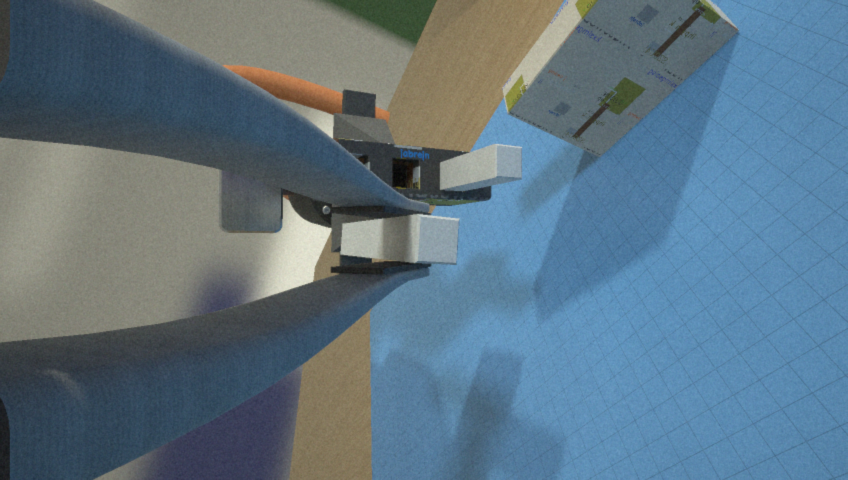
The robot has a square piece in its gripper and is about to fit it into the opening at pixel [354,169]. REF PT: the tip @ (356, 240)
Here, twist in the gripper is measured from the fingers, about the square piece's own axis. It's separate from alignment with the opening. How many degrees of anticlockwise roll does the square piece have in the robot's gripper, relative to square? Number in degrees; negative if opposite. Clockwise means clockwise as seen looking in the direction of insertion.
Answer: -4
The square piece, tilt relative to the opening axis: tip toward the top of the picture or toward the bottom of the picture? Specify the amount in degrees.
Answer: 0°
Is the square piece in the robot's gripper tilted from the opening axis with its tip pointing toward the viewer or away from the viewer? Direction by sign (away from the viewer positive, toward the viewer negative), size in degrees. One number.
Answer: 0
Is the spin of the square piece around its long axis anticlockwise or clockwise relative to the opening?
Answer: Clockwise
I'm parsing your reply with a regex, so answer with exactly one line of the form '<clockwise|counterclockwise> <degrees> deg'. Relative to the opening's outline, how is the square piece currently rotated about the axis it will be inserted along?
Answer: clockwise 4 deg
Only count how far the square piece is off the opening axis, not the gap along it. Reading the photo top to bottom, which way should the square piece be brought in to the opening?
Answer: Toward the top
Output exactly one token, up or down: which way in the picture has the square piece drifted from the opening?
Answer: down
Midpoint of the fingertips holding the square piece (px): (409, 239)
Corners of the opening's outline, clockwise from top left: (339, 153), (368, 155), (368, 185), (339, 184)
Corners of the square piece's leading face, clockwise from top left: (343, 225), (369, 227), (368, 254), (341, 252)
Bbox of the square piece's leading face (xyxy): [341, 225, 369, 254]
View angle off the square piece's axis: 17°
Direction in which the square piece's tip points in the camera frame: [-0.44, 0.00, 0.90]
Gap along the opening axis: 1.2 mm
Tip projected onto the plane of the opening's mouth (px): (355, 240)
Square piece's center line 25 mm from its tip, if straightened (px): (375, 240)
